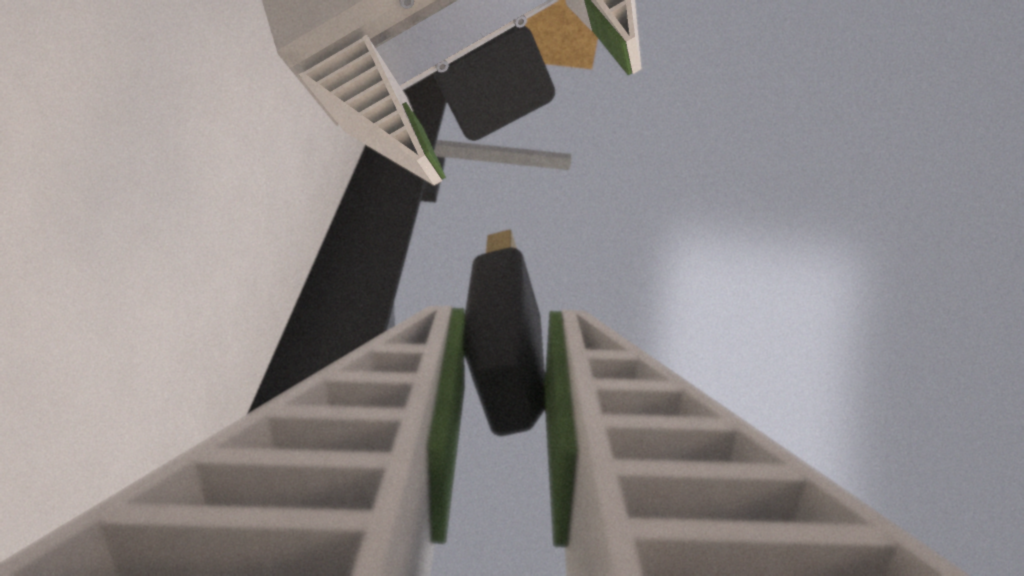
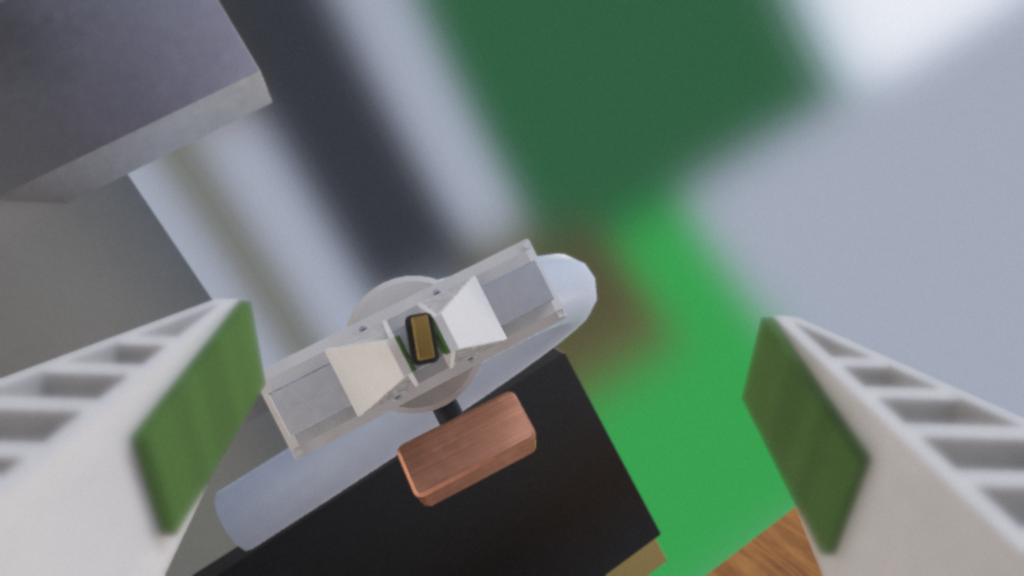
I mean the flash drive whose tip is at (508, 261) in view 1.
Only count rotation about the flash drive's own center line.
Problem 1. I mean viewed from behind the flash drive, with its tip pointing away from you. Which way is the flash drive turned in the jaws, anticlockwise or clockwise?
Anticlockwise
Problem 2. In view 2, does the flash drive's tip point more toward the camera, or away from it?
Toward
